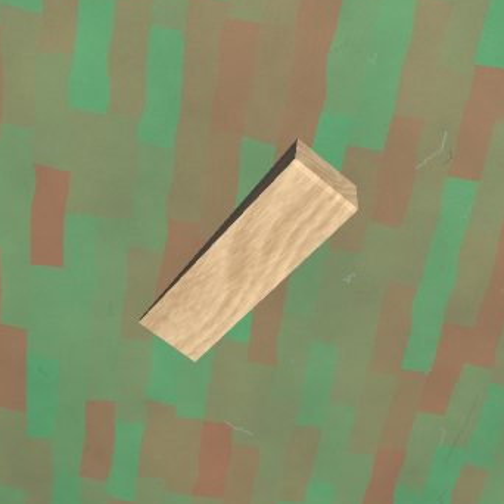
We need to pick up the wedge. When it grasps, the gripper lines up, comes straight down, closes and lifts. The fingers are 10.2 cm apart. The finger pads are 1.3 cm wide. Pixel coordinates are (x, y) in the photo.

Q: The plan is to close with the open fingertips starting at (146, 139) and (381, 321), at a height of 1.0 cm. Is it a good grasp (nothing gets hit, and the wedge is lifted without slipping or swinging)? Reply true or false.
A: true
